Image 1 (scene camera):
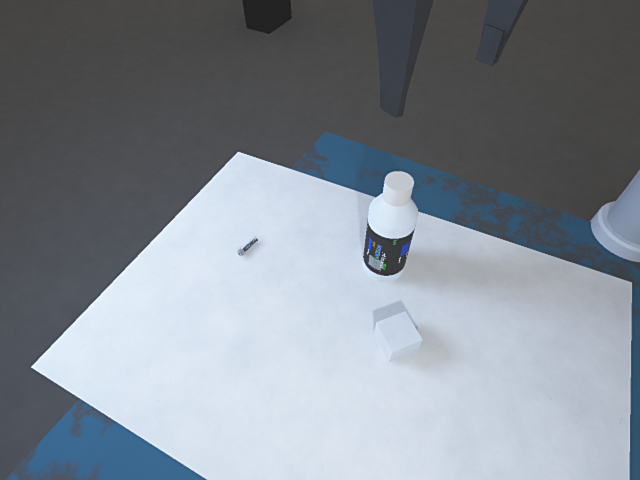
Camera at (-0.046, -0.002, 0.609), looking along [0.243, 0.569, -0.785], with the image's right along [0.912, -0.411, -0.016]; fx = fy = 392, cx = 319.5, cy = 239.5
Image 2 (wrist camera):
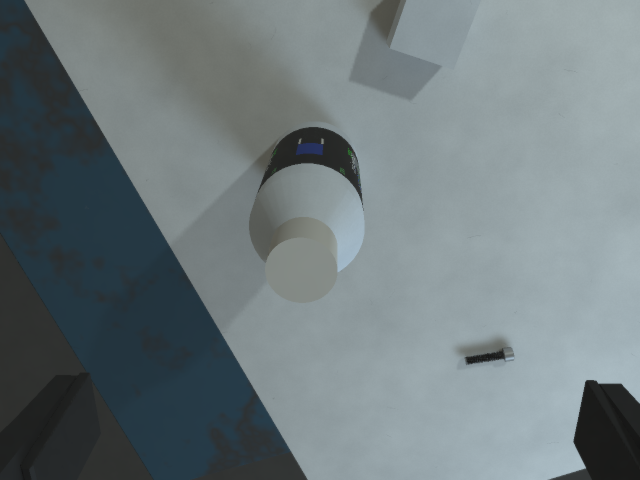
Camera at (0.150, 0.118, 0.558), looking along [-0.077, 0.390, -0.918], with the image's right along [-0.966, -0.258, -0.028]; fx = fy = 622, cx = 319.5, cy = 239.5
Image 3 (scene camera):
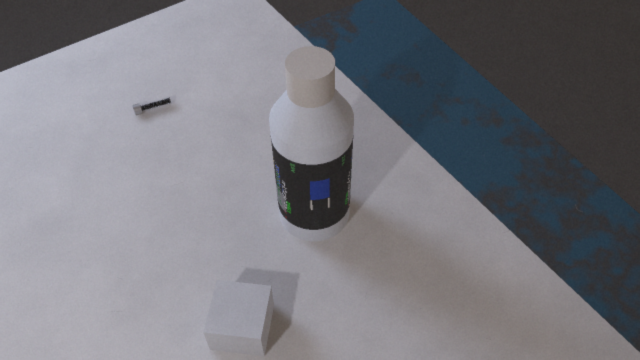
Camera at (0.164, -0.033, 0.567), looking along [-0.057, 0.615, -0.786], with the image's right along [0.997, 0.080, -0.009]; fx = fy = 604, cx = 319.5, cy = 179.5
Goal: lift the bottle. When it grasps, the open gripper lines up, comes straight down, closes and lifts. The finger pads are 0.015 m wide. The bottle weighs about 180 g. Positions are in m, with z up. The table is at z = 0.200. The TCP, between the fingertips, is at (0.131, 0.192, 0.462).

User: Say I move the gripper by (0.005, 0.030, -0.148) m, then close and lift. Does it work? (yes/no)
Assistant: yes

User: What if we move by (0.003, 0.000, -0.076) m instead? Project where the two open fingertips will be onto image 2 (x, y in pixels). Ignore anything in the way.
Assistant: (174, 241) and (478, 244)

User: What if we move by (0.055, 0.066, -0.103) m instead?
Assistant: (29, 333) and (272, 336)

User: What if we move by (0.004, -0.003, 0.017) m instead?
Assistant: (37, 446) and (597, 456)

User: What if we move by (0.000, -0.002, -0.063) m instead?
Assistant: (176, 257) and (501, 261)

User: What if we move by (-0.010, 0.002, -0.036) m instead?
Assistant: (188, 327) and (562, 332)

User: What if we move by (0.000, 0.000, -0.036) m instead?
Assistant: (148, 310) and (526, 315)
